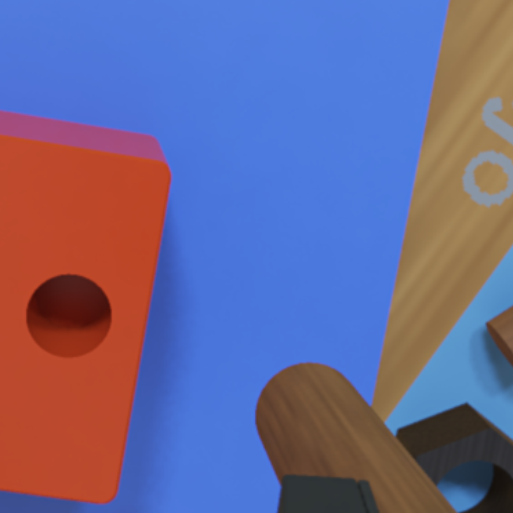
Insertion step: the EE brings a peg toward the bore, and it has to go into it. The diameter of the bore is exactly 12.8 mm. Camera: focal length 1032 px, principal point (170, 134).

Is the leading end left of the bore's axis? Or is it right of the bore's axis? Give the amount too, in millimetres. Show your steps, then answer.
Leading end at (308, 415), bore at (69, 316)
Gap along the axis ≈ 38.4 mm
Pushed straight in, it lands at (260, 321)
Its miss has a component of 187.4 px right
Scale that way ≈ 6.69 px/mm
Offset = 187.4 / 6.69 = 28.0 mm
Answer: 28.0 mm right
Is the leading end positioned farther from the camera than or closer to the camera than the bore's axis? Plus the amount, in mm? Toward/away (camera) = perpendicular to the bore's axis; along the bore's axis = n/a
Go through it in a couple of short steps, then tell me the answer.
Leading end at (308, 415), bore at (69, 316)
Gap along the axis ≈ 38.4 mm
Pushed straight in, it lands at (260, 321)
Its miss has a component of 40.8 px farther from the camera
Scale that way ≈ 6.53 px/mm
Offset = 40.8 / 6.53 = 6.2 mm
Answer: 6.2 mm farther
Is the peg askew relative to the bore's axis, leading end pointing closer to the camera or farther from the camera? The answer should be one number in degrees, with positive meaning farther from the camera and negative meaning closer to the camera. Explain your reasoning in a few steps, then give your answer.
Leading end at (308, 415)
10 mm back along its center line: (327, 446)
If it were straight, that would be at (326, 450)
The difference has a component of 4.3 px closer to the camera
At about 9.26 px/mm, that's 4.3 / 9.26 = 0.5 mm
Its rear end leans asin(0.5 / 10) = 3° that way, so its leading end points farther from the camera
Answer: +3
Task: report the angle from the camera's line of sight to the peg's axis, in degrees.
21
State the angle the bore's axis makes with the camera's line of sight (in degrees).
16
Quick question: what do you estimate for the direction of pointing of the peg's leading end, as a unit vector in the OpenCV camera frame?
[-0.06, -0.05, 1.00]
